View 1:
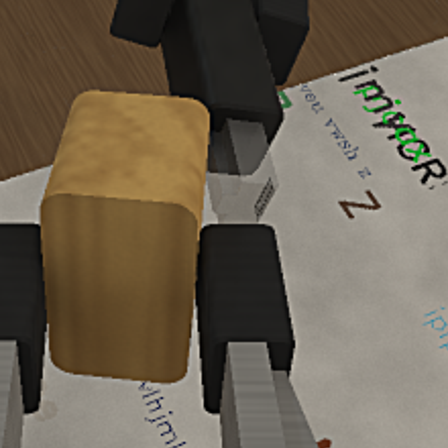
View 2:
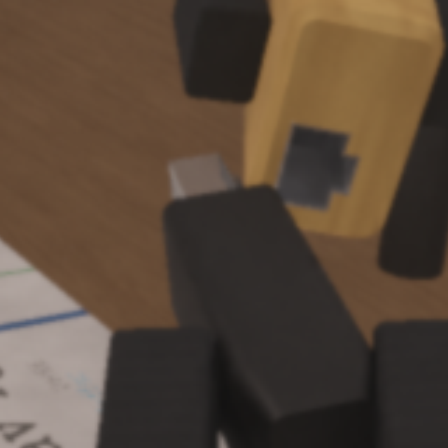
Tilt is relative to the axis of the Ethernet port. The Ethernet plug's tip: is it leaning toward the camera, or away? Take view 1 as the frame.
away
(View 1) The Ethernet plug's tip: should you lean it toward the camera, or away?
toward
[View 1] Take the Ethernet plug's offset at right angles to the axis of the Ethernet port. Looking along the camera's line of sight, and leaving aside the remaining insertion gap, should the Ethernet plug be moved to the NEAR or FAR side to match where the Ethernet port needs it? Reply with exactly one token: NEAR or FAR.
NEAR
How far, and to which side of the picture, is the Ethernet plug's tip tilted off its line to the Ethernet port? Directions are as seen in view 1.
13° to the right
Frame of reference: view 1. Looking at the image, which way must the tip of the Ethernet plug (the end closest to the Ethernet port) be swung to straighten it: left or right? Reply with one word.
left
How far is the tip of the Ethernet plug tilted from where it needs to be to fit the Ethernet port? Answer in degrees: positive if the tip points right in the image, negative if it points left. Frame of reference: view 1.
+13°
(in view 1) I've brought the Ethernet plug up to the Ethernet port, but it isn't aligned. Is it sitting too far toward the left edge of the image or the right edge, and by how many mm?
The right edge, 15 mm
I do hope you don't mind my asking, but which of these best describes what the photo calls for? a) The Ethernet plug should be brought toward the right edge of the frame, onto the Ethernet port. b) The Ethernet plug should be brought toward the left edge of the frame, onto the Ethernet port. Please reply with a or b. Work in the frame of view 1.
b
